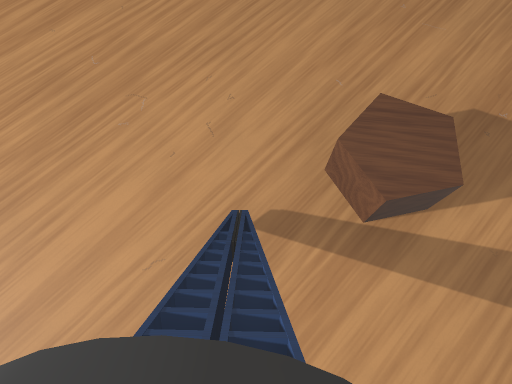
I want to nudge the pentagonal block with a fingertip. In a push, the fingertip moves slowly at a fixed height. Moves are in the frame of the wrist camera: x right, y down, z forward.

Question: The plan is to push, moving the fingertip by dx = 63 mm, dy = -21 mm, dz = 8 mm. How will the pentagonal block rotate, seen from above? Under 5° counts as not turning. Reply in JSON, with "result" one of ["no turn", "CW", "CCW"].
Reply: {"result": "no turn"}

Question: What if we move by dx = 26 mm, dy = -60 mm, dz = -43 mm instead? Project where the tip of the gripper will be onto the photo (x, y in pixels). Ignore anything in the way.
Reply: (304, 65)

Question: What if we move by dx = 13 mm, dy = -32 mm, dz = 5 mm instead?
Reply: (266, 156)

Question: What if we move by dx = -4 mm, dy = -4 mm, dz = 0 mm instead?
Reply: (233, 210)

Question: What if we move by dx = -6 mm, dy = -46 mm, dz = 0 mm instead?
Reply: (228, 128)
